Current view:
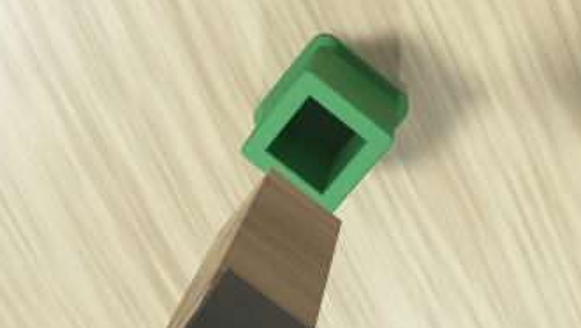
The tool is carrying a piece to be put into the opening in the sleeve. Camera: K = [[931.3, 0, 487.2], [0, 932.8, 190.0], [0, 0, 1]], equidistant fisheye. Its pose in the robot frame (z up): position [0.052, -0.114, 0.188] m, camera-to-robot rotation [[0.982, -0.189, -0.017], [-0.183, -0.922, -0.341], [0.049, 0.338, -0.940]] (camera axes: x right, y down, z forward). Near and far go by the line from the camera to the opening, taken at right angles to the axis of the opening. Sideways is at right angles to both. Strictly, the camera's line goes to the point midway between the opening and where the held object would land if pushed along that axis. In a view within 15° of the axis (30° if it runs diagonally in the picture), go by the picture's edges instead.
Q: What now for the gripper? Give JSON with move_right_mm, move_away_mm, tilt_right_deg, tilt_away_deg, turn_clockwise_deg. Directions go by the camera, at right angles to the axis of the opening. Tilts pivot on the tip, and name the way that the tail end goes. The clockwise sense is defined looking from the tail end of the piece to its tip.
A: {"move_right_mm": 0.3, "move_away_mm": 0.1, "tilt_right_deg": 0, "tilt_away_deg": 0, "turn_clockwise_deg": 0}
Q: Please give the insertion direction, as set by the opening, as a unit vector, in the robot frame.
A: [0.00, 0.00, -1.00]
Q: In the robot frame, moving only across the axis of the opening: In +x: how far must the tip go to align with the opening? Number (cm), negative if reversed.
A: 0.0
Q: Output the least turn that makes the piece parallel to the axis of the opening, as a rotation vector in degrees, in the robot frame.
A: [0, 0, 0]
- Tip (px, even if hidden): x=280, y=224
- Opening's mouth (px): x=315, y=146
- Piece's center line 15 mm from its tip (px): x=262, y=268
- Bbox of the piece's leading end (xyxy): [224, 169, 338, 278]
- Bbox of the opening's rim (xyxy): [265, 95, 367, 194]
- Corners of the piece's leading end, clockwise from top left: x=272, y=169, x=338, y=220, x=289, y=278, x=224, y=229
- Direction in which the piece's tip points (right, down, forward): [-0.05, -0.34, 0.94]
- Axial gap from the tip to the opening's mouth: 3.9 cm
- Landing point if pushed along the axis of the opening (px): x=314, y=145
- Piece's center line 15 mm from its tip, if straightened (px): x=262, y=268
